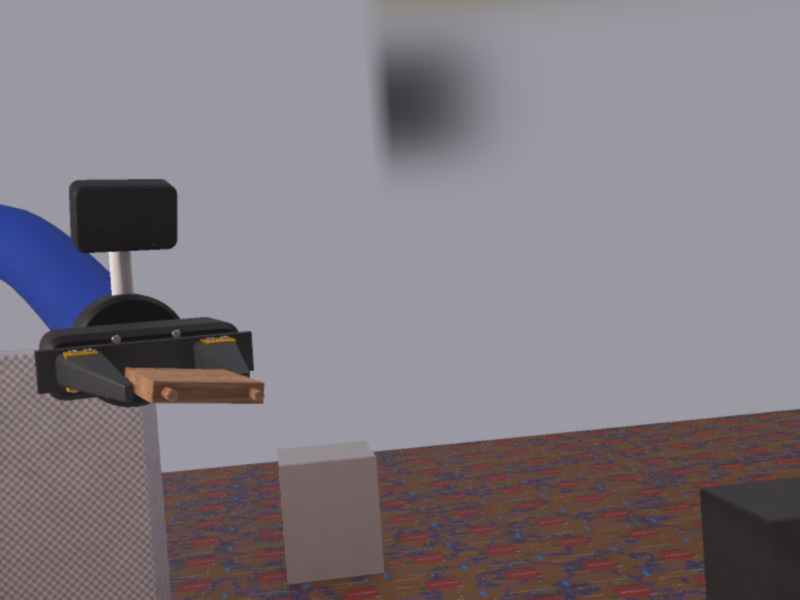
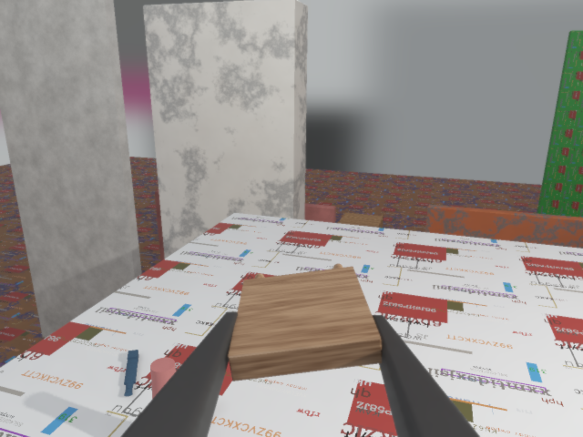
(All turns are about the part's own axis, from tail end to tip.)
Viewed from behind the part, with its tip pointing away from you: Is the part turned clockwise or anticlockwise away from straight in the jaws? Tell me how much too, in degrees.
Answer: Anticlockwise, 8 degrees
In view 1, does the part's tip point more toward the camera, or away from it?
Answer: Toward
